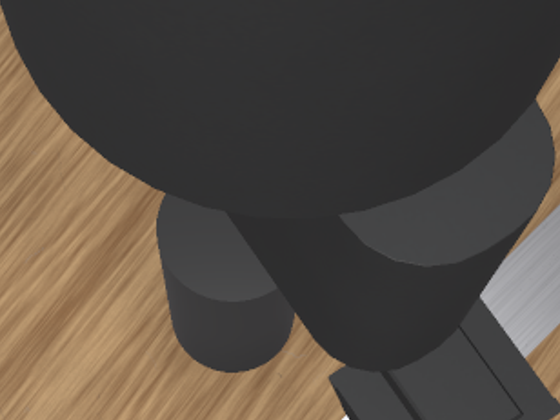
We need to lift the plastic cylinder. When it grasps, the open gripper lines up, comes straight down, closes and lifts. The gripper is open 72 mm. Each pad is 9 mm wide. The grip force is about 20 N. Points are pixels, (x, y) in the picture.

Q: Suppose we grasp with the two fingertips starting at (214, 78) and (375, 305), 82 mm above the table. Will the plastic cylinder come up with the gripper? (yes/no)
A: no
